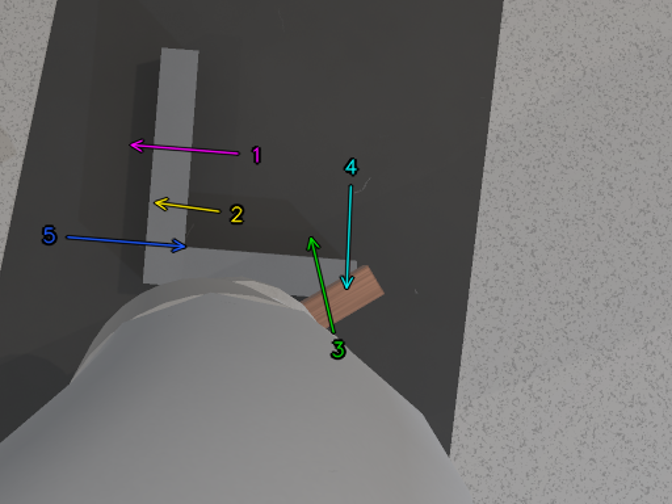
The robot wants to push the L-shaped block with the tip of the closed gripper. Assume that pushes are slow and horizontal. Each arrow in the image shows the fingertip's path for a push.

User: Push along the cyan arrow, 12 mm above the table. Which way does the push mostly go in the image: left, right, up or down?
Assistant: down

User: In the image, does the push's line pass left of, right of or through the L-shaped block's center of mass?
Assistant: Right of it

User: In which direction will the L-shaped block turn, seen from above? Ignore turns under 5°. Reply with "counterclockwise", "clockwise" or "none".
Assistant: clockwise
